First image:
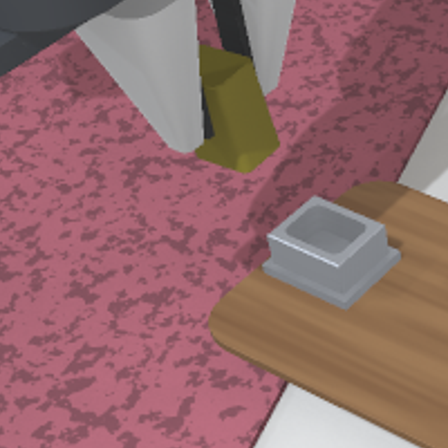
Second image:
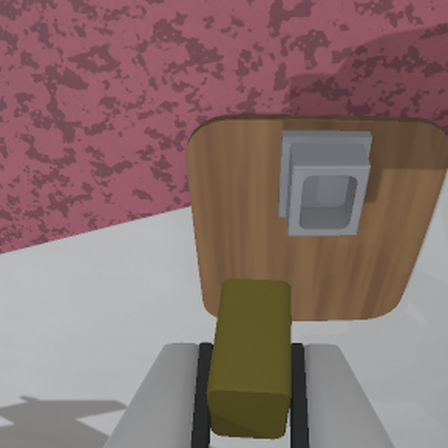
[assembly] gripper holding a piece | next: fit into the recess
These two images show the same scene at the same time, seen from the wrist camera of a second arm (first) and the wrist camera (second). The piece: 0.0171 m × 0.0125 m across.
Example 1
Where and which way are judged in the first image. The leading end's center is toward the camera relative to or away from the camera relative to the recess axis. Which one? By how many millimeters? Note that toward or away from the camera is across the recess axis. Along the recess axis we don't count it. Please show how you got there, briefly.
The first image: leading end at (238, 151), recess at (325, 229)
The second image: leading end at (256, 309), recess at (327, 203)
Let g be the gap along the axis, d the offset away from the first image's camera, and s the offset to the right in the first image
s ≈ -16.2 mm
In the first image it looks 20.7 mm out along the axis: 0.77 g + 0.63 d + 0.02 s = 20.7
In the second image it looks 17.3 mm out along the axis: 0.68 g - 0.41 d + 0.61 s = 17.3
Solving: g = 34.6 mm, d = -8.9 mm
=> 8.9 mm toward
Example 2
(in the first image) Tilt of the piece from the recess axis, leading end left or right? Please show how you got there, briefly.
Leading end at (238, 151)
20 mm back along its center line: (211, 76)
If it were straight, that would be at (221, 76)
The difference has a component of 9.7 px left
At about 4.7 px/mm, that's 9.7 / 4.7 = 2.1 mm
Its back end leans asin(2.1 / 20) = 6° that way, so its leading end points right
=> right
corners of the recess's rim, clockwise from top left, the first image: (281, 232), (315, 202), (370, 226), (336, 256)
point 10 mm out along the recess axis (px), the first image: (319, 197)
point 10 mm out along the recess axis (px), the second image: (332, 232)
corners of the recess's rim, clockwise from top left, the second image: (303, 175), (358, 175), (348, 229), (298, 229)
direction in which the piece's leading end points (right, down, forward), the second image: [0.09, -0.59, 0.80]
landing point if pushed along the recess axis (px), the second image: (255, 191)
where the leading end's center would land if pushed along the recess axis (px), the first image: (265, 264)
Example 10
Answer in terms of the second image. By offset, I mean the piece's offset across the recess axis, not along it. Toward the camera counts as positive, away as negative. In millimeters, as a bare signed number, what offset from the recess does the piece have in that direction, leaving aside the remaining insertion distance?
6.5
